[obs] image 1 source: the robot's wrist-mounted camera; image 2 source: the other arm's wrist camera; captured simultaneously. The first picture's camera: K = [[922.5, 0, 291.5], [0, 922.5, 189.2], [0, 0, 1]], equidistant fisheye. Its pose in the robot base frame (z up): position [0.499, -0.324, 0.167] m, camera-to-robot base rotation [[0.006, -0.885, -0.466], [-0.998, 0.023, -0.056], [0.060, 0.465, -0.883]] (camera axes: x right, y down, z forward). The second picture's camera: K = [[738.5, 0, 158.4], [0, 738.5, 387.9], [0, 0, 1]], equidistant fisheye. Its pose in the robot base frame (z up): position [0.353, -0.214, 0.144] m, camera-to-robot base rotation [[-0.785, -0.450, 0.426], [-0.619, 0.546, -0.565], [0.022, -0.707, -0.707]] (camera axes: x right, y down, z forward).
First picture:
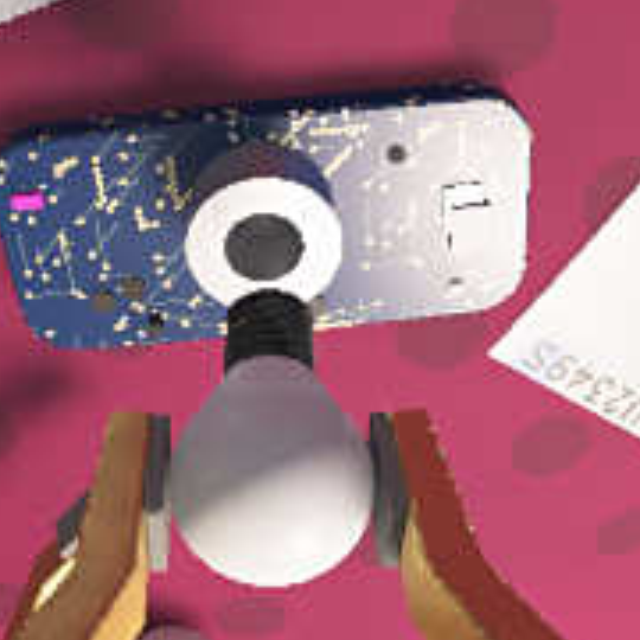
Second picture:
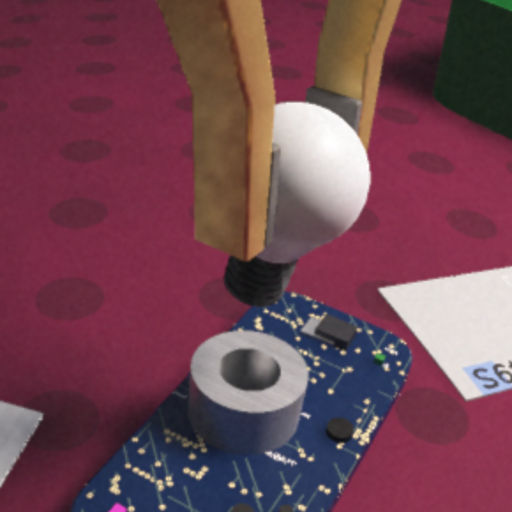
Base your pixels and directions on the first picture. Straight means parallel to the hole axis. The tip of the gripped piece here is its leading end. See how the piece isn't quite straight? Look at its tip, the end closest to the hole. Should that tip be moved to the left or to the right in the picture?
Left

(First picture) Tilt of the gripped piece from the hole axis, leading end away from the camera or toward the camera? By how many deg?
Toward, 13 degrees

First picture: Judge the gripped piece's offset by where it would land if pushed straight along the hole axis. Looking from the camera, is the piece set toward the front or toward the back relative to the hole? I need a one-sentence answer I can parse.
It is set toward the front.
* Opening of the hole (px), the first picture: (264, 248)
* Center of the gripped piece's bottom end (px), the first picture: (269, 315)
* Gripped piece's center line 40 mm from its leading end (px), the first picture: (271, 541)
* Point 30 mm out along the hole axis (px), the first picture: (271, 349)
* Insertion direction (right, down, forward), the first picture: [-0.06, -0.47, 0.88]
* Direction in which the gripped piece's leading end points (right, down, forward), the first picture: [-0.02, -0.65, 0.76]
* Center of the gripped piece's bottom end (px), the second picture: (252, 285)
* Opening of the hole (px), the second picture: (249, 369)
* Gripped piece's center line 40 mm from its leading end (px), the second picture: (310, 138)
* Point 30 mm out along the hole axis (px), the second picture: (264, 266)
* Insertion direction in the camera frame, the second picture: [-0.02, 0.71, 0.71]
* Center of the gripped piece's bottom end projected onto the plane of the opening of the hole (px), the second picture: (242, 365)
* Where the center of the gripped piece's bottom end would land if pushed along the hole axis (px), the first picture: (264, 237)
